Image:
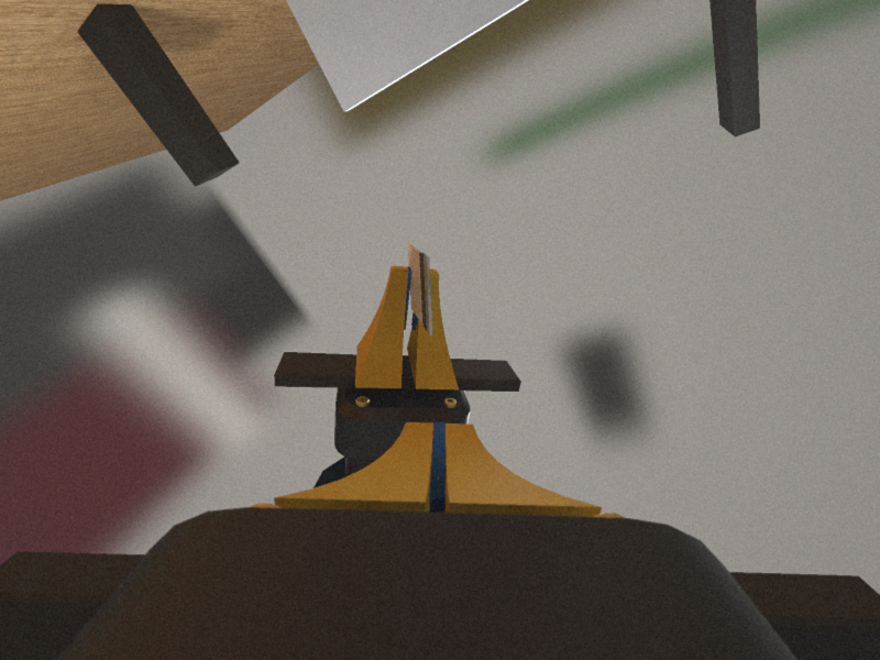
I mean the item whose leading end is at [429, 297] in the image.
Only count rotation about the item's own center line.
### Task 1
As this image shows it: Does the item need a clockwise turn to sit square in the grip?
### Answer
Yes
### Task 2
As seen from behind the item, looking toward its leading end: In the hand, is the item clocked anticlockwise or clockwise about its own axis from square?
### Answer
Clockwise
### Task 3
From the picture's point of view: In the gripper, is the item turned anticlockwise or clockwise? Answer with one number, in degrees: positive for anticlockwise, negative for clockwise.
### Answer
9
